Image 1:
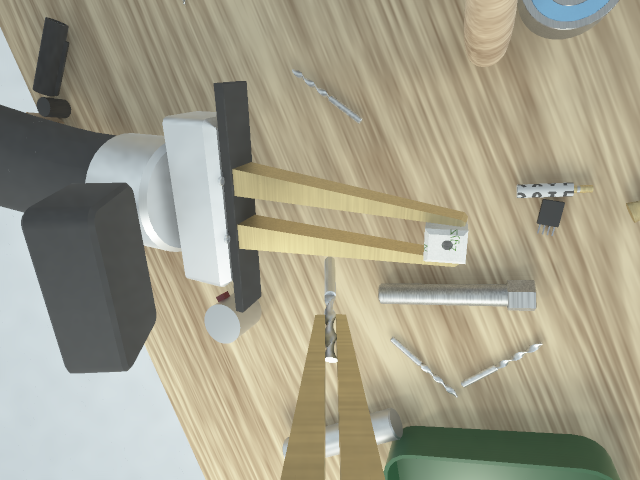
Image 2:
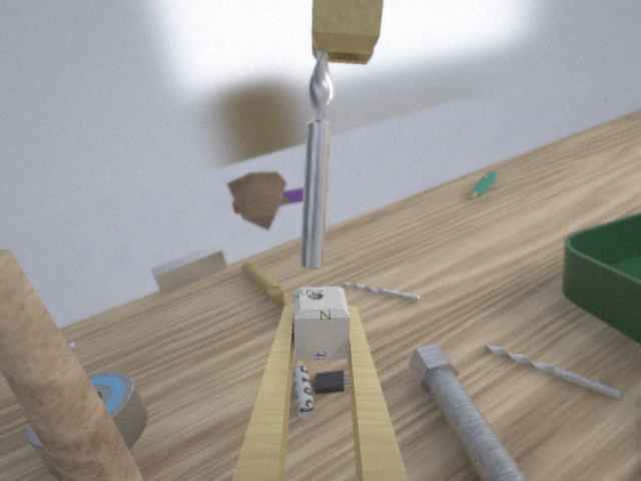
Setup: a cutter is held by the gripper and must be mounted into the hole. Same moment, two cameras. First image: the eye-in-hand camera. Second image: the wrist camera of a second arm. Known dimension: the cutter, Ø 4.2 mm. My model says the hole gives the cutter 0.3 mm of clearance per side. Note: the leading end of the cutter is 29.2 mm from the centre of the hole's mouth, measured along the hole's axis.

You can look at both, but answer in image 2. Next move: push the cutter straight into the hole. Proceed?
No. Tilt the cutter's back end 4 deg left and 15 deg towards the camera, pivoting on its leading end. Shift the cutter 1 mm right and 46 mm away from the camera. Then push it straight in.
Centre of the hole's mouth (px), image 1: [447, 245]
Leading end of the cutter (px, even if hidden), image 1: [329, 260]
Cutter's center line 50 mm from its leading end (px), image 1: [330, 342]
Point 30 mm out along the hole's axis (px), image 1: [446, 276]
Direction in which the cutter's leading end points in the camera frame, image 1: [0.02, -0.45, 0.89]
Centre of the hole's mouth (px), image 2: [315, 296]
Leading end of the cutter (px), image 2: [311, 268]
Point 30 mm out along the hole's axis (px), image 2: [314, 201]
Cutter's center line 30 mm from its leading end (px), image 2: [320, 98]
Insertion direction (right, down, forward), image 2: [0.01, 0.94, 0.33]
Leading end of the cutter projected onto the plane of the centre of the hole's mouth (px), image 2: [313, 400]
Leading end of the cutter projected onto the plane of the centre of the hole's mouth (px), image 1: [345, 234]
